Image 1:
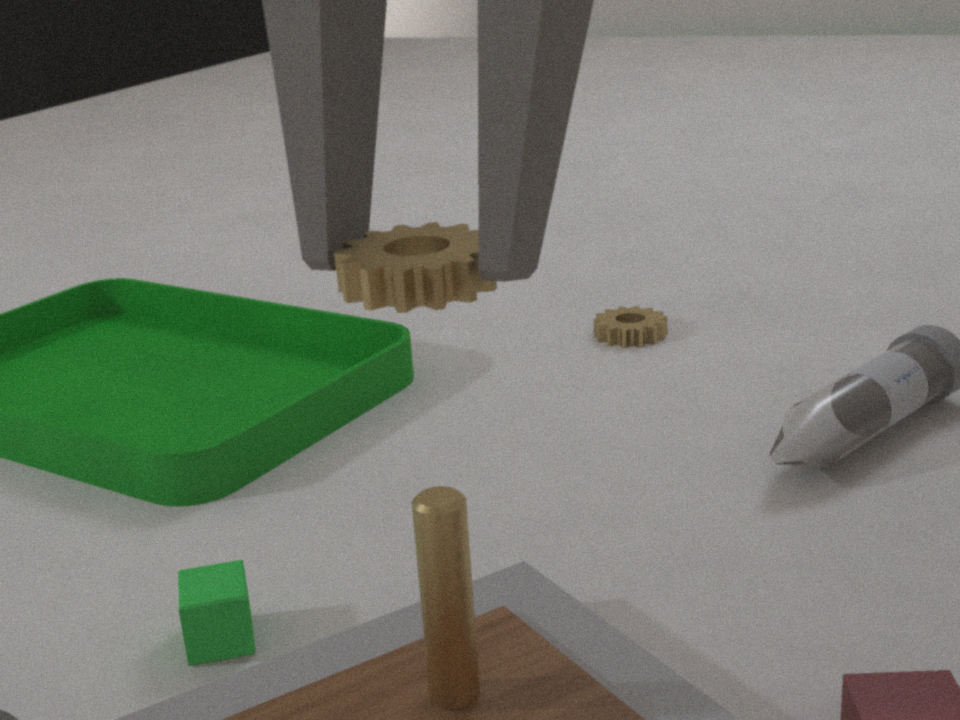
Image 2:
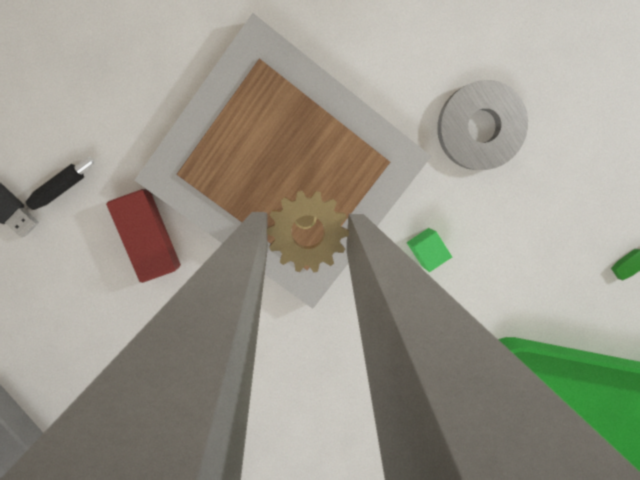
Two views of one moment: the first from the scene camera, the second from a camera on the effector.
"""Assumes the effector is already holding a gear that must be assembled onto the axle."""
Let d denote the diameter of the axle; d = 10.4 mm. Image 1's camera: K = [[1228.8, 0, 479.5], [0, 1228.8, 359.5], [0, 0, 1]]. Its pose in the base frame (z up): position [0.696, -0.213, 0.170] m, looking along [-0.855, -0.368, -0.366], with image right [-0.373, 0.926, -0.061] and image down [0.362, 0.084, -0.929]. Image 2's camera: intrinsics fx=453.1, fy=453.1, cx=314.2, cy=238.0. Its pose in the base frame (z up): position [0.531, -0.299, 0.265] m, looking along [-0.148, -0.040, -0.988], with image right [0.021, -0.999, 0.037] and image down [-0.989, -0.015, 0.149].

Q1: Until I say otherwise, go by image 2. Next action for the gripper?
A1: It's lined up and straight, so push it straight on.
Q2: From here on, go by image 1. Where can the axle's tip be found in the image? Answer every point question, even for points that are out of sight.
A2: (438, 496)
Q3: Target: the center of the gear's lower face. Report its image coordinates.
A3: (420, 284)
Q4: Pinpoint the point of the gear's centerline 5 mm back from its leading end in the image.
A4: (417, 257)
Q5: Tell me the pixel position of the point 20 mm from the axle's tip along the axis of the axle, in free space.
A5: (430, 399)
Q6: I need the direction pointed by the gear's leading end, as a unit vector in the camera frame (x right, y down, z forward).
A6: [0.07, 0.92, 0.38]
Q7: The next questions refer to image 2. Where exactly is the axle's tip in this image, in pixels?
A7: (305, 217)
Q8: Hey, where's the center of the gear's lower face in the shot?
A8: (307, 230)
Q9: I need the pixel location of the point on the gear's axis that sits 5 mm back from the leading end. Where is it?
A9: (307, 231)
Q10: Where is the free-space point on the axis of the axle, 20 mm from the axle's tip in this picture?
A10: (305, 222)
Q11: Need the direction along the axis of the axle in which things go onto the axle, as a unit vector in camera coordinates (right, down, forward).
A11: [-0.04, -0.15, 0.99]
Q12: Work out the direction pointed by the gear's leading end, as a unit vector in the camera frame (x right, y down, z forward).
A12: [-0.03, -0.13, 0.99]
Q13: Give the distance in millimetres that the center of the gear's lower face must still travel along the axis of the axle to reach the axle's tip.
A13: 42 mm
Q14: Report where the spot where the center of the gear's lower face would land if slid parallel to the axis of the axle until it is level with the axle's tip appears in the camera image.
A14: (305, 217)
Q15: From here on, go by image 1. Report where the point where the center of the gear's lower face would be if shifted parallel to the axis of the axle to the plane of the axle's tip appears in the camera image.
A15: (437, 496)
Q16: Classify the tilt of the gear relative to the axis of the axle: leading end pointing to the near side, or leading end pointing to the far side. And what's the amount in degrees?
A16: 1° to the far side
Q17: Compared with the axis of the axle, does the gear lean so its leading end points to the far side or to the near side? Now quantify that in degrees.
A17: 1° to the far side
